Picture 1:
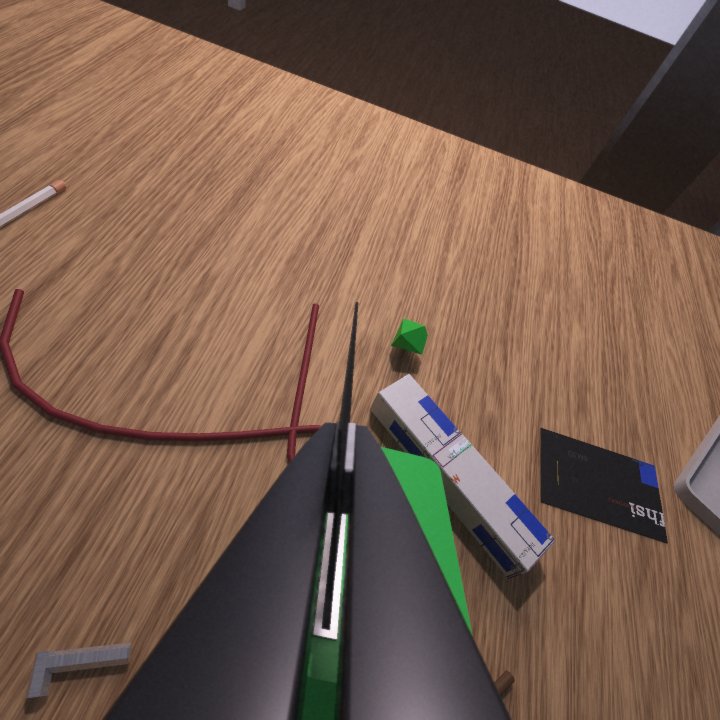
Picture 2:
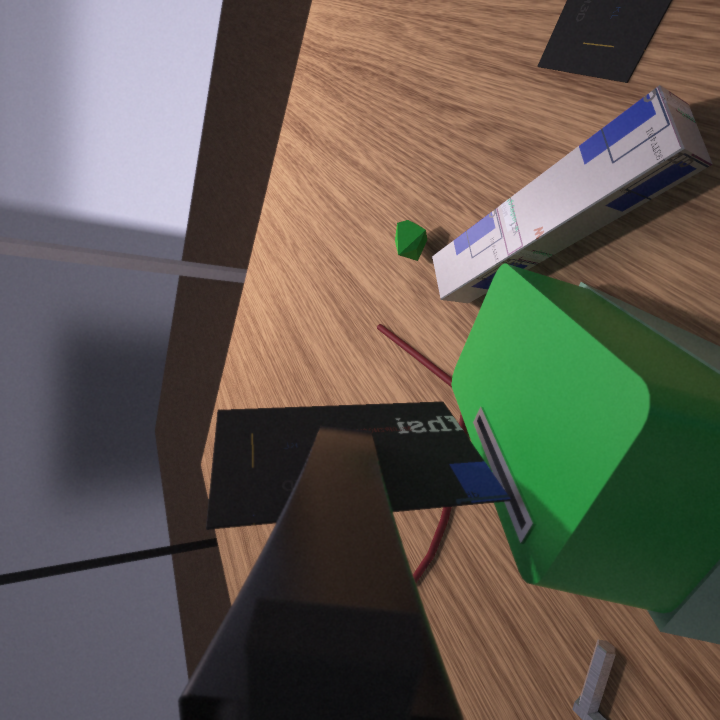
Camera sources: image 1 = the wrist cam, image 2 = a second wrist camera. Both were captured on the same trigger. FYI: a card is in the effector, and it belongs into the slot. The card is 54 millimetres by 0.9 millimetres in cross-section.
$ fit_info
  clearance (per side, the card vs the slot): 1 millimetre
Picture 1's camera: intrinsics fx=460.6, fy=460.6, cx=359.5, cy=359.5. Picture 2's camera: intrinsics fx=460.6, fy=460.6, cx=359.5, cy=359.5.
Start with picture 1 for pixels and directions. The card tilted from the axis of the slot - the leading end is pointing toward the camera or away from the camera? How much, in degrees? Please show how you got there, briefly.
Leading end at (339, 528)
50 mm back along its center line: (344, 443)
If it were straight, that would be at (375, 425)
The difference has a component of 22.1 px toward the camera
At about 1.74 px/mm, that's 22.1 / 1.74 = 12.7 mm
Its rear end leans asin(12.7 / 50) = 15° that way, so its leading end points away from the camera
Final answer: 15° away
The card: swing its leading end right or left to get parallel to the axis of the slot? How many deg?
8° left
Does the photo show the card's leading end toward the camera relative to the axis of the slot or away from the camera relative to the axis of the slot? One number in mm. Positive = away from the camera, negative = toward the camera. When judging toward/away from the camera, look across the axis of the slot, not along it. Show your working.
Picture 1: leading end at (339, 528), slot at (332, 557)
Picture 2: leading end at (472, 444), slot at (497, 463)
Let g be the gap along the axis, d the offset away from picture 1's camera, and s the offset to the right in picture 1
s ≈ -1.4 mm
In picture 1 it looks 10.5 mm out along the axis: 0.66 g + 0.75 d = 10.5
In picture 2 it looks 9.3 mm out along the axis: 0.9 g + 0.31 d - 0.3 s = 9.3
Solving: g = 7.2 mm, d = 7.6 mm
Final answer: 7.6
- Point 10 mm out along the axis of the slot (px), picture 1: (339, 539)
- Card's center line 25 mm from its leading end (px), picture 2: (403, 448)
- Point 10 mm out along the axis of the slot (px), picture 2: (469, 456)
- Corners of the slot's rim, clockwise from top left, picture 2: (479, 414), (526, 523), (521, 530), (476, 420)
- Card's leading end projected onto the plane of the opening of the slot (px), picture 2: (491, 448)
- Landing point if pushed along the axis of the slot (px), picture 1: (334, 541)
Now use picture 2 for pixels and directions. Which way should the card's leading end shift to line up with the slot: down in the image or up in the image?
Down
